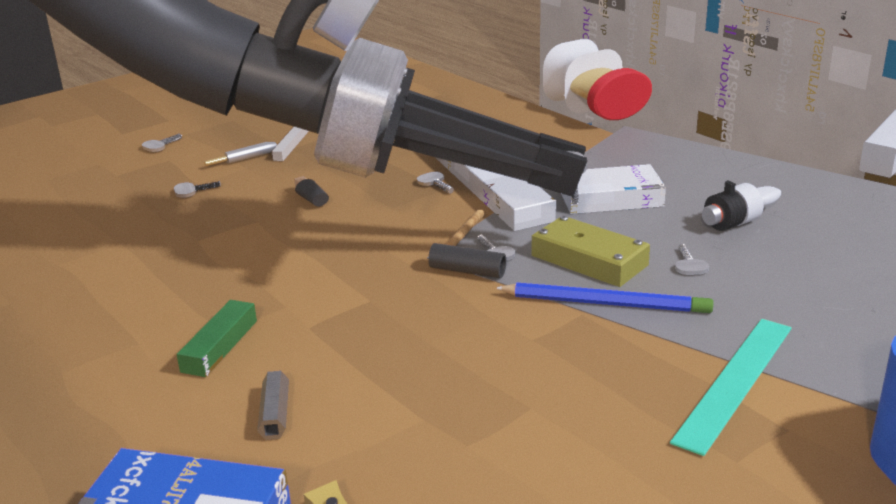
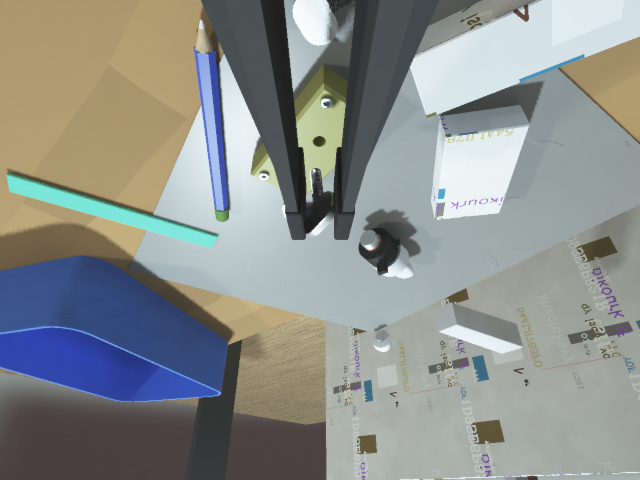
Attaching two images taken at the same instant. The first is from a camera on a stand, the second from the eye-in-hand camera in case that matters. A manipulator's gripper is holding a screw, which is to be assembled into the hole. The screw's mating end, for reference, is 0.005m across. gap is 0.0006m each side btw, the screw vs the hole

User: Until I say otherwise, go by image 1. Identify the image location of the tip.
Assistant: [575, 203]
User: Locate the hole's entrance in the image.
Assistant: [578, 234]
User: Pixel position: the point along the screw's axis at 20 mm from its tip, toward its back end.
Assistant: [572, 172]
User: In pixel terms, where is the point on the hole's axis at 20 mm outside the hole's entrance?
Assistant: [579, 206]
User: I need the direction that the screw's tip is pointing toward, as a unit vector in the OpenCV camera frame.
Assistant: [0.14, 0.90, 0.41]
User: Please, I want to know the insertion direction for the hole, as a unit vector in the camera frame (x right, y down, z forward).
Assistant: [0.04, 0.87, 0.48]
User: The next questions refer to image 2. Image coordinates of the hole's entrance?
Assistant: [319, 141]
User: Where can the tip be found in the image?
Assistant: [315, 172]
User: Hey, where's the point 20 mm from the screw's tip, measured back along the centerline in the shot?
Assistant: [318, 203]
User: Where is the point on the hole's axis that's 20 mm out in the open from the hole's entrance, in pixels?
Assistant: [319, 171]
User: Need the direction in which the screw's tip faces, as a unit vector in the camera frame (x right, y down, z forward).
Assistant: [-0.07, -0.75, 0.66]
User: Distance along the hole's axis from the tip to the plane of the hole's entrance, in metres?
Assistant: 0.0231 m
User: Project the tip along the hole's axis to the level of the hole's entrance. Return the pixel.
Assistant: [315, 137]
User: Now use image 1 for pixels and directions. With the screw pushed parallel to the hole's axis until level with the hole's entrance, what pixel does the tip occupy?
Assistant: [574, 236]
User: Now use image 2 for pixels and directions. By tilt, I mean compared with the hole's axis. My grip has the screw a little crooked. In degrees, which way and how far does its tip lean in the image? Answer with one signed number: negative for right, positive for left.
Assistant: 4°
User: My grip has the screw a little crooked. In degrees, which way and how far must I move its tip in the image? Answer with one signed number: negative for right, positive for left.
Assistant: -4°
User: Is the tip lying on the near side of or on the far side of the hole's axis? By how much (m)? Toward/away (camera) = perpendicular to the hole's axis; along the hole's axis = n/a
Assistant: 0.0026 m to the near side
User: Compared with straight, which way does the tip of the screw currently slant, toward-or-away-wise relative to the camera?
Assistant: Away from the camera
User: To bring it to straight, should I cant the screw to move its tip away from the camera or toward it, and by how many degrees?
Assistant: Tip toward the camera, 6°
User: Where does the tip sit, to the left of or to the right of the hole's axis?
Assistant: left
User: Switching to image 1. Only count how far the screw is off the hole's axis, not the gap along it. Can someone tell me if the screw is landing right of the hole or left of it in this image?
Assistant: It's landing left of it.
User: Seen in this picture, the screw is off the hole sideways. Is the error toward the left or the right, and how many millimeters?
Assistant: Toward the left, 2.5 mm
